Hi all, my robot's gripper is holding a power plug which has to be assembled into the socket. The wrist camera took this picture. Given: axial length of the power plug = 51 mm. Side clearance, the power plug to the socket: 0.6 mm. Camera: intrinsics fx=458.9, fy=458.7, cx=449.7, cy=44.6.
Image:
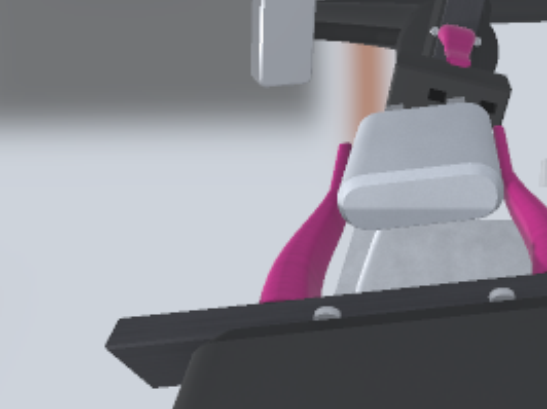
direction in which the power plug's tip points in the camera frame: [-0.02, -0.36, 0.93]
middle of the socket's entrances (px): (462,101)
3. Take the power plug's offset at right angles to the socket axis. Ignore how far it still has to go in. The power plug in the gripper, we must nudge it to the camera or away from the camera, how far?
Away from the camera, 9.0 mm.
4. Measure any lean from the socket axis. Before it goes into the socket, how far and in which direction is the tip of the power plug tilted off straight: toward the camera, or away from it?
7° toward the camera
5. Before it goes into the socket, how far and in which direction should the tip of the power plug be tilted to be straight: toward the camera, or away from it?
7° away from the camera
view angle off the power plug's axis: 29°
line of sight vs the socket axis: 21°
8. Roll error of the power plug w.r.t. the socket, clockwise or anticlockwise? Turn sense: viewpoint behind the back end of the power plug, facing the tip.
anticlockwise
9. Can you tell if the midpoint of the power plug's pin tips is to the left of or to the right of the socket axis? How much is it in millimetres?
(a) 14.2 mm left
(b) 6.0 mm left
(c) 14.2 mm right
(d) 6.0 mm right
a
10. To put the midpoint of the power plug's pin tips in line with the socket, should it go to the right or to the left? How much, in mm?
right, 14.2 mm
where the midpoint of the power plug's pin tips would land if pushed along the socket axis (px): (429,80)
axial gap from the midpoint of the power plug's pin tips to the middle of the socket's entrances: 27.4 mm
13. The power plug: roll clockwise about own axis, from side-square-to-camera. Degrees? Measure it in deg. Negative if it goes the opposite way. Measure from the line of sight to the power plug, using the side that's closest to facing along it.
-11
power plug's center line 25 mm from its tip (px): (423,144)
